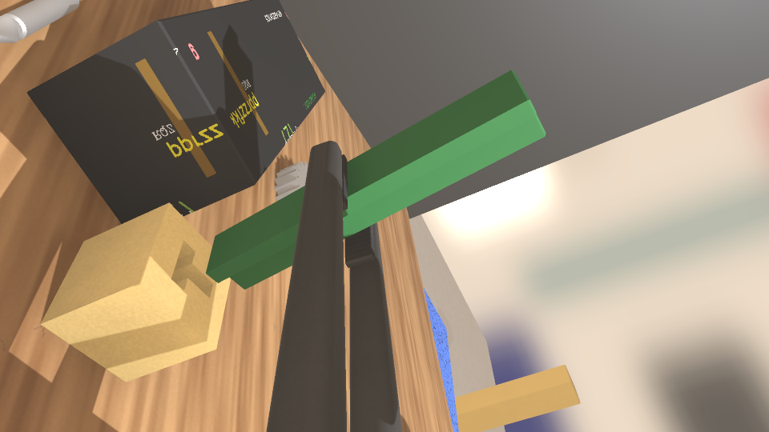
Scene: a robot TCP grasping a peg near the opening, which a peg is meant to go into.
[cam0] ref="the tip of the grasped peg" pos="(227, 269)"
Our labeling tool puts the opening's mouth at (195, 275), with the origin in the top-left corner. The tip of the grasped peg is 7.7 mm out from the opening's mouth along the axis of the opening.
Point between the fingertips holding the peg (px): (345, 186)
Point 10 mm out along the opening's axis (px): (230, 261)
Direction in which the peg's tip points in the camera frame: [-0.85, 0.44, 0.30]
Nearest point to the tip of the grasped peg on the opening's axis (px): (222, 264)
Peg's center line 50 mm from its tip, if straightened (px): (420, 191)
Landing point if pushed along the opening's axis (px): (200, 280)
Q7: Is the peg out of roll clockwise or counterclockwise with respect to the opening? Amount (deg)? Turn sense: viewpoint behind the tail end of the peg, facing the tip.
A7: 0°
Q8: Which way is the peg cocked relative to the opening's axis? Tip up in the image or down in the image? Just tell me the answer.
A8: Down
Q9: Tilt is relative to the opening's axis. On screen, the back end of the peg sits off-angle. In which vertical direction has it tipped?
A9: Up
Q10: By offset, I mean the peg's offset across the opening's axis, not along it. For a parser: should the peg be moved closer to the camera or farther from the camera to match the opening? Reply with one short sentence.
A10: It should be moved closer to the camera.
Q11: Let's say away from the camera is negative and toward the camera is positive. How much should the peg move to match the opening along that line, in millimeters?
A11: +1.3 mm
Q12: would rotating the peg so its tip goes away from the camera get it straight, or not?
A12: no
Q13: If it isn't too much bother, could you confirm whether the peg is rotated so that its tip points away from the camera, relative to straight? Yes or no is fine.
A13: Yes
